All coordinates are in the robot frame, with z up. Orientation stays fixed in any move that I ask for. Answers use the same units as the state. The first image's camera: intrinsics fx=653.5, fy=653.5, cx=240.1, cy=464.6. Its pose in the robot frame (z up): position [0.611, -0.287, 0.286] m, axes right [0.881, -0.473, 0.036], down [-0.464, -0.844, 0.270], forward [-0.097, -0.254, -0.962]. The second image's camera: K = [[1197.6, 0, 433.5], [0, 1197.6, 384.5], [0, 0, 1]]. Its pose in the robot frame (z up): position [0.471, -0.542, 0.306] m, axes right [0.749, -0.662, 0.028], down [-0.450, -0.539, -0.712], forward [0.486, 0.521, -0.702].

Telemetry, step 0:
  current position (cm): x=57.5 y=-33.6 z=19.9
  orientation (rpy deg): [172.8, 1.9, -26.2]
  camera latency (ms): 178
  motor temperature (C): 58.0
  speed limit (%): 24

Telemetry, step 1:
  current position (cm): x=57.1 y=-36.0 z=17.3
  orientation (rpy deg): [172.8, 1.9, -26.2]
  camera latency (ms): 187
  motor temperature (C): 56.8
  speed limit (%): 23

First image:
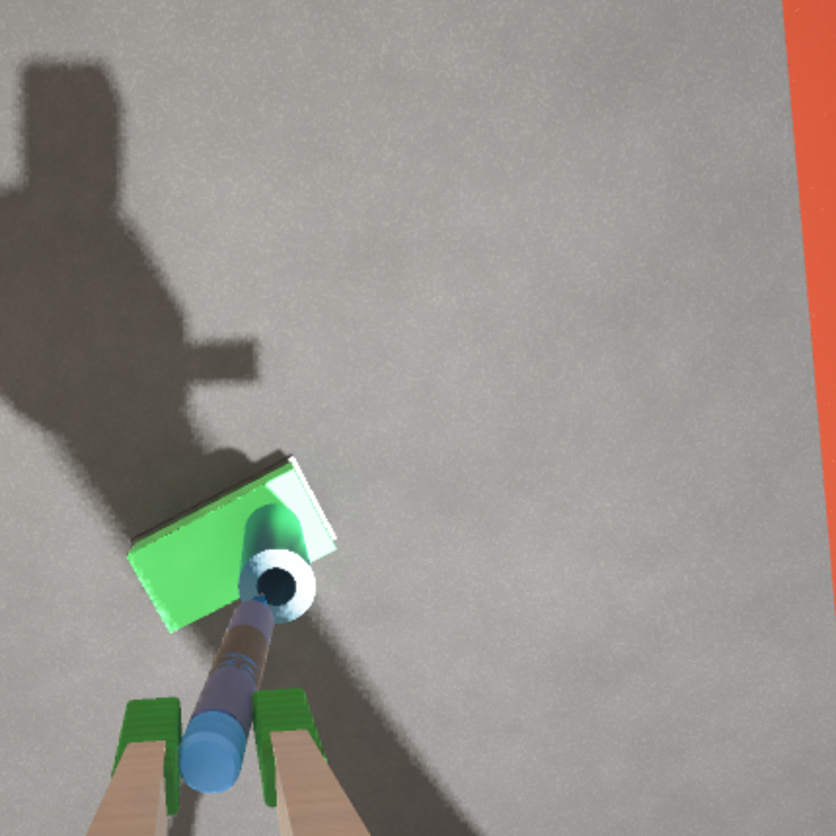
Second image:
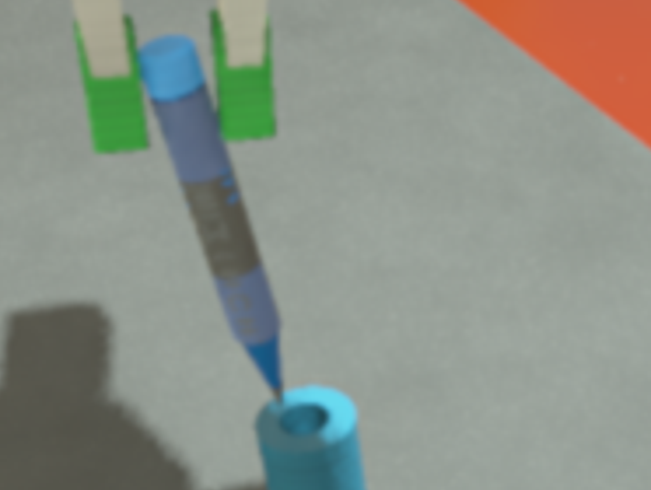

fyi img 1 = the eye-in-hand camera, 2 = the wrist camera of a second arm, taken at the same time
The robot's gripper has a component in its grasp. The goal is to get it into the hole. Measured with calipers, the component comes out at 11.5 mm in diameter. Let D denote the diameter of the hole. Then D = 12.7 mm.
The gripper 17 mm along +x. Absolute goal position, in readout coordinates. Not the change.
x=58.8 y=-36.0 z=17.3
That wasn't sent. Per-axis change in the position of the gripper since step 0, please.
x=-0.4 y=-2.4 z=-2.6
